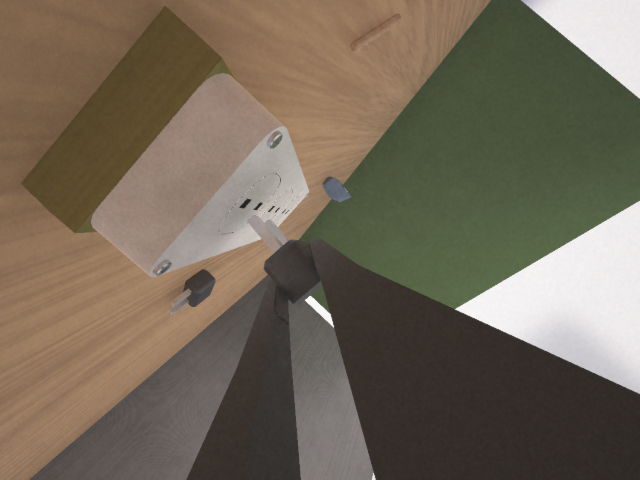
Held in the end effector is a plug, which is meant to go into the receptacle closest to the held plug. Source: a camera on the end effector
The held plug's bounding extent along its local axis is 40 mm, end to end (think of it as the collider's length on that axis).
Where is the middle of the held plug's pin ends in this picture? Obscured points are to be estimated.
[260, 220]
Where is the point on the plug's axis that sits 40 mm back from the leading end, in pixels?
[315, 285]
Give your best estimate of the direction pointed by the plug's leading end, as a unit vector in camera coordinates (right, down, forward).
[-0.65, -0.76, 0.06]
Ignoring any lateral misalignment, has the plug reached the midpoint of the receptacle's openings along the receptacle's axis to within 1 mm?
no
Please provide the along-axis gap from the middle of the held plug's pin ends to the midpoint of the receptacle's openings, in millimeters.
6.2 mm
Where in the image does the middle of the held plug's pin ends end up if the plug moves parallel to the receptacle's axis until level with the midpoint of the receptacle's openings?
[250, 211]
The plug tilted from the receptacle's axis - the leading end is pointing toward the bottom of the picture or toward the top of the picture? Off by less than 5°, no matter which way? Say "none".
up
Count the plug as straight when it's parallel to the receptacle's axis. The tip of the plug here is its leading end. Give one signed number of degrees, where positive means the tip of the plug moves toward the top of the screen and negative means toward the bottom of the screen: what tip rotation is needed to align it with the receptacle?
-7.5
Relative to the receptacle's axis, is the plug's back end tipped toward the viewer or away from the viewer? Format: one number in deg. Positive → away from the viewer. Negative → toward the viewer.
-6.2
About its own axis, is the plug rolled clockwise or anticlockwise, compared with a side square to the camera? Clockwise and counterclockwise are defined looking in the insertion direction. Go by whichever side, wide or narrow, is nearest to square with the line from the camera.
anticlockwise
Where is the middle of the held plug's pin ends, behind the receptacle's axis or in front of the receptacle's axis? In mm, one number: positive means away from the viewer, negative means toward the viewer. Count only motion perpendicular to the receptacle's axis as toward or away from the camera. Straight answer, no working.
5.4
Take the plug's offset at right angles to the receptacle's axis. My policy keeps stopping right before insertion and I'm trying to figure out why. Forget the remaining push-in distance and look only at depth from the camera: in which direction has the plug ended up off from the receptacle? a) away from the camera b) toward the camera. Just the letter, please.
a
